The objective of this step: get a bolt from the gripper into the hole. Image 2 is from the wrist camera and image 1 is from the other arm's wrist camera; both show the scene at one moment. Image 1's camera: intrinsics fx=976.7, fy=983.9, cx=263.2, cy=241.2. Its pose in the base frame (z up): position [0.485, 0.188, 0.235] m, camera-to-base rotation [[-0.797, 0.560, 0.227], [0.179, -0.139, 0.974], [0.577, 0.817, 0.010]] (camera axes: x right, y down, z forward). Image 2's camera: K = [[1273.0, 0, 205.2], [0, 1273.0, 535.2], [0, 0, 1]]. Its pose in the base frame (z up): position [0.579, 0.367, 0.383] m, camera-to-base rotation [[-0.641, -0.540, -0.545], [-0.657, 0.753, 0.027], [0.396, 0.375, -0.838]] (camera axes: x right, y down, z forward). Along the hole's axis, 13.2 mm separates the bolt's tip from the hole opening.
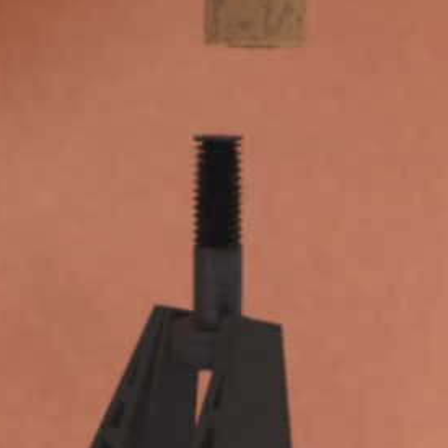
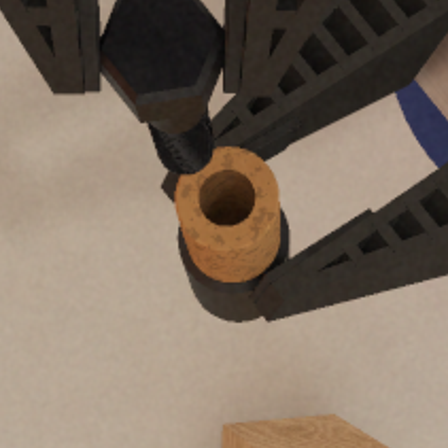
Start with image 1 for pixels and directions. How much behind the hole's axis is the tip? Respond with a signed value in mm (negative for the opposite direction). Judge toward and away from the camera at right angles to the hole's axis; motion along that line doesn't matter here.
+2.1
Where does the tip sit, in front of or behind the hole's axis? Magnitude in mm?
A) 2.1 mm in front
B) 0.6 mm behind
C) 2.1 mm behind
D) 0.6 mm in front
C
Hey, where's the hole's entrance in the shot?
(255, 46)
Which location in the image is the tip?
(218, 135)
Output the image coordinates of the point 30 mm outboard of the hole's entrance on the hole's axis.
(253, 247)
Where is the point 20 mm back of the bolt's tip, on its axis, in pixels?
(217, 265)
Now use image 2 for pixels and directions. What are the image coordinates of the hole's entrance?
(226, 198)
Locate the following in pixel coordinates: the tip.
(185, 147)
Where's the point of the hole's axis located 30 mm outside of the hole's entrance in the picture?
(215, 127)
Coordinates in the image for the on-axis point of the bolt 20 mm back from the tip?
(172, 92)
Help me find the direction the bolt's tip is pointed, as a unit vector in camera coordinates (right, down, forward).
[0.06, 0.02, 1.00]
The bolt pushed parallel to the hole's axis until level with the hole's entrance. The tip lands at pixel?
(192, 177)
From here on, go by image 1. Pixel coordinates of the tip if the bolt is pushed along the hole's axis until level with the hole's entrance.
(218, 46)
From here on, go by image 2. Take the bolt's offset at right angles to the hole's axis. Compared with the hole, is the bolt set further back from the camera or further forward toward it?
Further back
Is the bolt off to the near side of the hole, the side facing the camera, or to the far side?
far
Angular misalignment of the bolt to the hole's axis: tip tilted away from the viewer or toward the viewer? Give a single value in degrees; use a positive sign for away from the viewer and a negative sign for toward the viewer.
0.0
